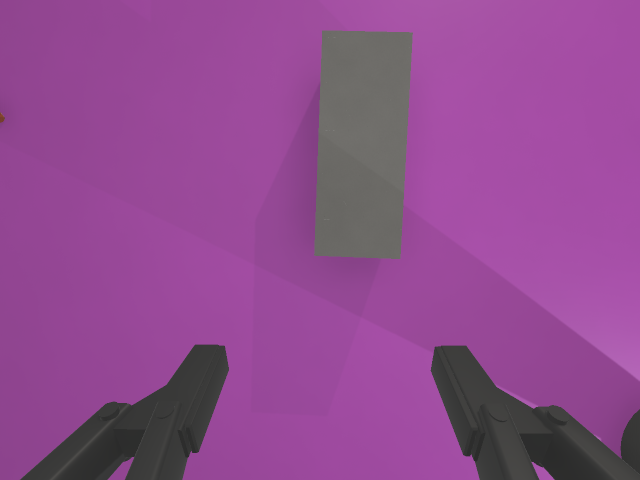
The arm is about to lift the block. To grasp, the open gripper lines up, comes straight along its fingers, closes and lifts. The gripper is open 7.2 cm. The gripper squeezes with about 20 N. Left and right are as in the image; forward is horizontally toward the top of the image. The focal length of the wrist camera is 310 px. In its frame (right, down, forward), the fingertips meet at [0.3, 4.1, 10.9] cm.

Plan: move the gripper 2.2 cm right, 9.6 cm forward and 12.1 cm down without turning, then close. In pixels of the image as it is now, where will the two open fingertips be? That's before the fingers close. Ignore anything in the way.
[309, 154] and [409, 153]

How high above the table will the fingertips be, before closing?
3.2 cm

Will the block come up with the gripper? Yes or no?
Yes

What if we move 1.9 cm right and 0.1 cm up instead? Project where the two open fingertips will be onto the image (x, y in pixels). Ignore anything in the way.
[279, 358] and [487, 359]

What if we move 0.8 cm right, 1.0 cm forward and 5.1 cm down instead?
[274, 294] and [415, 294]

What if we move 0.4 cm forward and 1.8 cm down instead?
[241, 327] and [417, 327]

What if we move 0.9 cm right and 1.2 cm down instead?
[260, 343] and [445, 344]

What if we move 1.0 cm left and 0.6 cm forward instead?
[198, 339] and [402, 340]

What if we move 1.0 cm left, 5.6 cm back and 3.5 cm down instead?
[232, 437] and [383, 439]

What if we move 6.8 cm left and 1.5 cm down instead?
[74, 339] and [249, 339]

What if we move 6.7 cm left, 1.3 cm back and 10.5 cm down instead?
[180, 308] and [283, 308]
